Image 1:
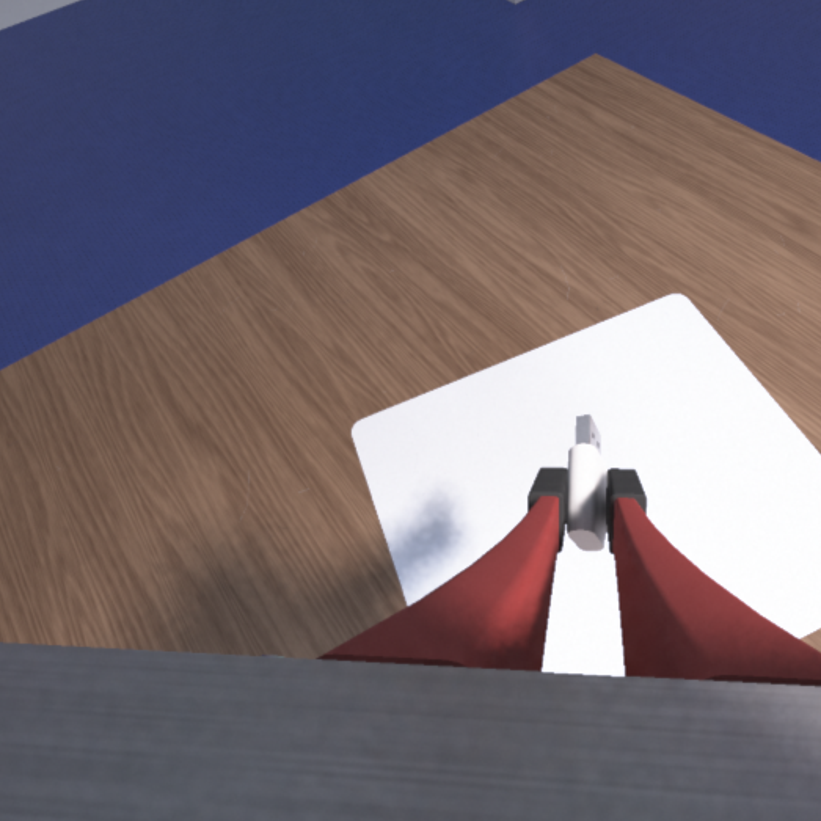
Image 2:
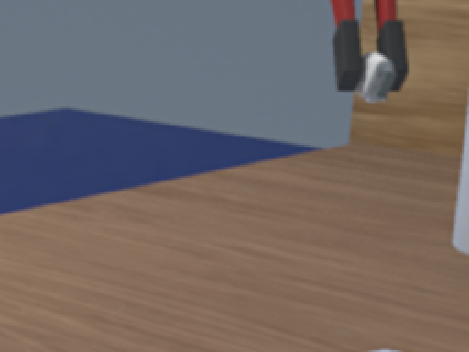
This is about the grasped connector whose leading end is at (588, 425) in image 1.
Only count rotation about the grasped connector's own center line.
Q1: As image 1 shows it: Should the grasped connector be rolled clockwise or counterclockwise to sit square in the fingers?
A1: Clockwise

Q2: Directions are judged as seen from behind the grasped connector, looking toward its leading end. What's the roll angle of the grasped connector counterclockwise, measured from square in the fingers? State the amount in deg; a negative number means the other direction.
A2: +18

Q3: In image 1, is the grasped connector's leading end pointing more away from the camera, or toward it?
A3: Away

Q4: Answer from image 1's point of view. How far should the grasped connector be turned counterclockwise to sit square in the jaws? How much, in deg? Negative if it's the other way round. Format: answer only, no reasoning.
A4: -18
